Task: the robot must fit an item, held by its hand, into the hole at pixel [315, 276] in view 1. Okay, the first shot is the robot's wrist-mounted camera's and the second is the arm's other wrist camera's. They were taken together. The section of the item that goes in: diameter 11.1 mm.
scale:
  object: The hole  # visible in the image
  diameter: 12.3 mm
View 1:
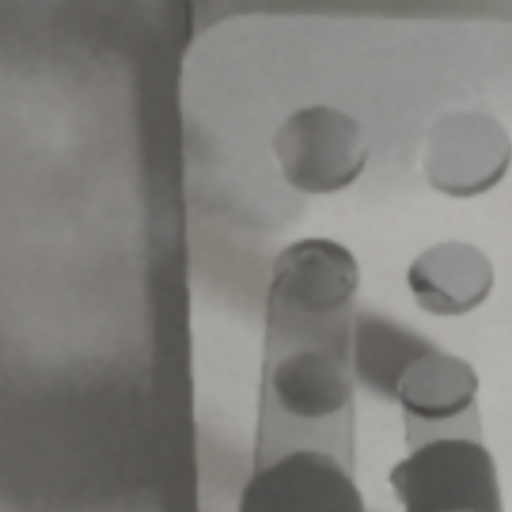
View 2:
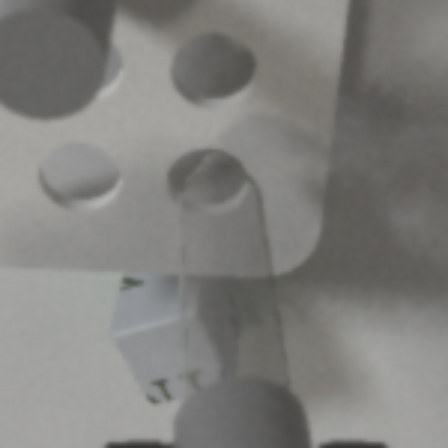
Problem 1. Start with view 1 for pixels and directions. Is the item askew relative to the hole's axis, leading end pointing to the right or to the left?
Right

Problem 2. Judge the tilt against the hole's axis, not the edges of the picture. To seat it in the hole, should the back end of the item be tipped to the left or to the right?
right

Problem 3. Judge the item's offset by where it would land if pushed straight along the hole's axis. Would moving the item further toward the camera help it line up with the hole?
No

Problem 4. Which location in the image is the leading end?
[313, 257]

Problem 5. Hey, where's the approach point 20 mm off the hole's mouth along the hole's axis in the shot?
[318, 361]

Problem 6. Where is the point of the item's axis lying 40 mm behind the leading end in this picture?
[304, 461]

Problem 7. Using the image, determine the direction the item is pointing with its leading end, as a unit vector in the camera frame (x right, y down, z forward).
[0.01, -0.72, 0.69]

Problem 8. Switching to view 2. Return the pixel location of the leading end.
[215, 160]

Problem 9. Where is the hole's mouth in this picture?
[214, 71]

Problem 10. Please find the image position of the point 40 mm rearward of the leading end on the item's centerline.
[235, 371]

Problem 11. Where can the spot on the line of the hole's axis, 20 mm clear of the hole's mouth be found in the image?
[214, 150]

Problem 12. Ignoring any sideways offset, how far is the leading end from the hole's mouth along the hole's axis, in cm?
0.92 cm

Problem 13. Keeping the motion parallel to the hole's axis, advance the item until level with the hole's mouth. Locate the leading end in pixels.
[215, 125]

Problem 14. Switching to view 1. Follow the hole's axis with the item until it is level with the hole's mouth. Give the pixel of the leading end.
[312, 220]
